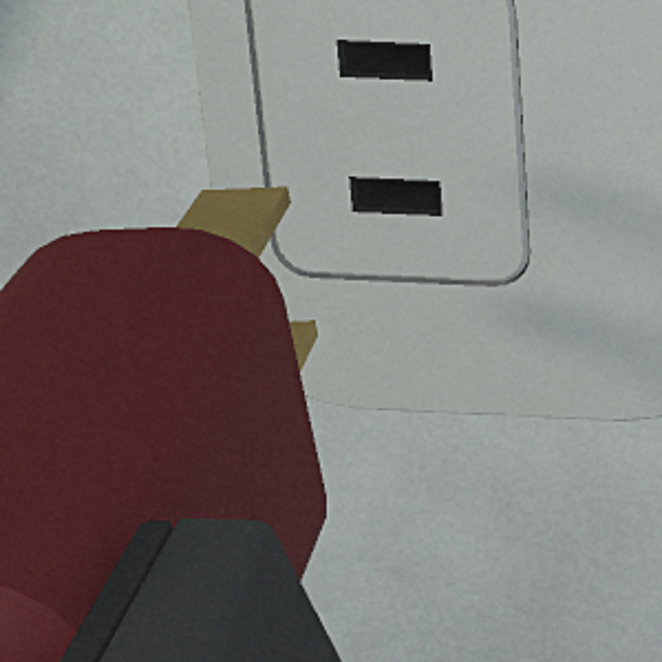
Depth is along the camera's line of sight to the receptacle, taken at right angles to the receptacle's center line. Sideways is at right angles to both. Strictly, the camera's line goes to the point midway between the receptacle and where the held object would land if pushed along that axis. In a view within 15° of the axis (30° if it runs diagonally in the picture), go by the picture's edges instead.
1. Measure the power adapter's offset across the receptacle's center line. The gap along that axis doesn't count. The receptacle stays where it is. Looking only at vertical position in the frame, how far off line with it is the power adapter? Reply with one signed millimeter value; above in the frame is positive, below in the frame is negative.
-2.7 mm
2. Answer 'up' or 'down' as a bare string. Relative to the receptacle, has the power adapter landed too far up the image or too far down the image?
down
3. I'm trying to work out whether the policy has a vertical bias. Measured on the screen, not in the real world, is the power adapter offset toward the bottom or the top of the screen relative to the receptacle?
Bottom
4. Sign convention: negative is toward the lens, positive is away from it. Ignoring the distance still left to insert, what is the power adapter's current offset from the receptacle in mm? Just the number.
8.0
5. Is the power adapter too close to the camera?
No.
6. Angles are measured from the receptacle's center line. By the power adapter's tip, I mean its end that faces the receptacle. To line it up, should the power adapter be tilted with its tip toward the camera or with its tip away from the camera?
Tilt it 3° with its tip toward the camera.
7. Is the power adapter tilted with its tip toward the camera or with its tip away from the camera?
It's tilted 3° with its tip away from the camera.
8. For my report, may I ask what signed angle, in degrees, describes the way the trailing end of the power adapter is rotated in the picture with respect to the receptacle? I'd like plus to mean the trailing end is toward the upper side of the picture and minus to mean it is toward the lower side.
-14°
